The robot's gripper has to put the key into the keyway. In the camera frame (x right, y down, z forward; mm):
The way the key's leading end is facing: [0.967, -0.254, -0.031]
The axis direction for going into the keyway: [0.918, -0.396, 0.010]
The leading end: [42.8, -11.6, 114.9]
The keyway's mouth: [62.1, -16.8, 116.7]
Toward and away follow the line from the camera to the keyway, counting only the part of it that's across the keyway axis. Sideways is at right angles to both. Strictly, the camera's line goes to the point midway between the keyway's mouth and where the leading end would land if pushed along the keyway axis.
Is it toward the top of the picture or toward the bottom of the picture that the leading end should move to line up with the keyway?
down

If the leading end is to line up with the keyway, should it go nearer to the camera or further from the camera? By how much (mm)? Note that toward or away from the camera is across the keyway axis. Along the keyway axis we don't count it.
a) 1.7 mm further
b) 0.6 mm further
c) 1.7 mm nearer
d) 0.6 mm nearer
a

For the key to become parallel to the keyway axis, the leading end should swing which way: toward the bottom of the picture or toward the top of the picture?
up

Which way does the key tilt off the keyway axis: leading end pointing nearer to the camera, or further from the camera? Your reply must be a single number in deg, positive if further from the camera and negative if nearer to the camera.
-2
